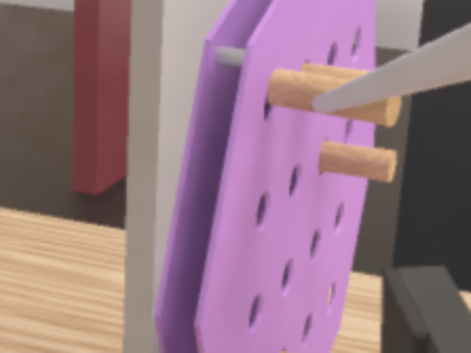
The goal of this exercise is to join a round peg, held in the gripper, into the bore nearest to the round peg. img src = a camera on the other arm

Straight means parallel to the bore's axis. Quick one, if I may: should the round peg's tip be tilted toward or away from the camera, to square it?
Toward

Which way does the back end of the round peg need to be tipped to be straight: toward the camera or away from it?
The back end needs to be tipped away from the camera.

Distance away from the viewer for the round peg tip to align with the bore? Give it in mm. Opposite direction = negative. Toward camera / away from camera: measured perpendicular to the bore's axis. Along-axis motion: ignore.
1

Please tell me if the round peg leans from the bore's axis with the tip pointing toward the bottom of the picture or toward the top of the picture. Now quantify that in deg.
up, 2.0°

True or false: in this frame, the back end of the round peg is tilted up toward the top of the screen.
False

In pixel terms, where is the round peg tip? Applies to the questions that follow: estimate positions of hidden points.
[275, 86]

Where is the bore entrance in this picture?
[271, 102]

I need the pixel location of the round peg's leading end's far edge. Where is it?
[283, 88]

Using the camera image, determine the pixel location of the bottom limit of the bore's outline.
[268, 121]

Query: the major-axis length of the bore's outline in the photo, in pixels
38 px

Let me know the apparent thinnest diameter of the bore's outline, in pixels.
11 px

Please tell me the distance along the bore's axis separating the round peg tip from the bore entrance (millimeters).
1 mm

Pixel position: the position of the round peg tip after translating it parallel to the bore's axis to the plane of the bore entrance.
[272, 86]
